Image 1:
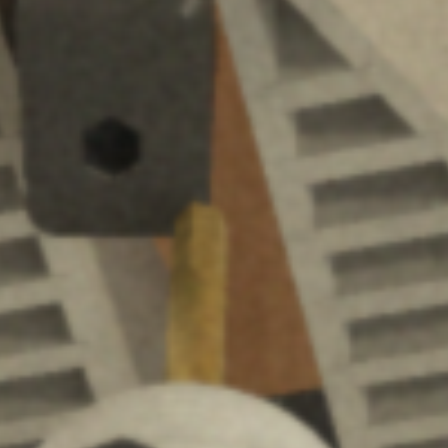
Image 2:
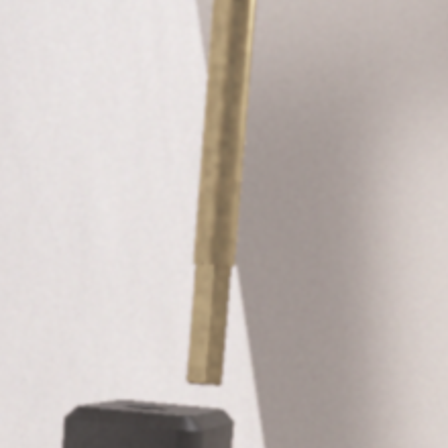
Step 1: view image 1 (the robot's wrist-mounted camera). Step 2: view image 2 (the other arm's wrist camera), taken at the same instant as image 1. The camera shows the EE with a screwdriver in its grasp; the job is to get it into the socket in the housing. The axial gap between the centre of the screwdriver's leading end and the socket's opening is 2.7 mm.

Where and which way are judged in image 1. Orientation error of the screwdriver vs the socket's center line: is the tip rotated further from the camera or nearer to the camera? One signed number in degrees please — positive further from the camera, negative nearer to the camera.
0.0
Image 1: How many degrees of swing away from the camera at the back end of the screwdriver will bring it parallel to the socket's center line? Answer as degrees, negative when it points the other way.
0.0
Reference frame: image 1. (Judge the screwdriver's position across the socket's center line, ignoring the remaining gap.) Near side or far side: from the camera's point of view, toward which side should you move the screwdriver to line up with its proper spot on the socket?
Near side
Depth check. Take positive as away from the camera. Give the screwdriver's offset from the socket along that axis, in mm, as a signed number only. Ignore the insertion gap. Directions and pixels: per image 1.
+3.6
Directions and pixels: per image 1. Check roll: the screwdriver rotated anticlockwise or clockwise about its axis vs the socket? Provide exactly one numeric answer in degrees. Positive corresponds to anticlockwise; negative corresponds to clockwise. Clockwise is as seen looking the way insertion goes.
15.1
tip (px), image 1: (200, 225)
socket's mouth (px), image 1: (110, 148)
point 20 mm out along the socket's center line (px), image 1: (95, 285)
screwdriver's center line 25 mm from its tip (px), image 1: (191, 408)
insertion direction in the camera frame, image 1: [0.01, -0.64, 0.77]
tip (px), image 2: (203, 384)
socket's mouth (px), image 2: (146, 407)
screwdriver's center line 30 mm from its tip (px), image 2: (233, 16)
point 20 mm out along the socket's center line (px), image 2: (162, 178)
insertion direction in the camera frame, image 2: [-0.08, 0.98, 0.16]
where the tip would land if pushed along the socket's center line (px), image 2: (201, 416)
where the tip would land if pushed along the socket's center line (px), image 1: (201, 208)
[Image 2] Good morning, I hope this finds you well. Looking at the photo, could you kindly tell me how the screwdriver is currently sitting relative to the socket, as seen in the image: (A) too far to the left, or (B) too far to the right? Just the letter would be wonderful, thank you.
B
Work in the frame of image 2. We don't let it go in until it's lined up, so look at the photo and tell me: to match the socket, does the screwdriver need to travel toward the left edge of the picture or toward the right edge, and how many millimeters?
Toward the left edge, 4.9 mm
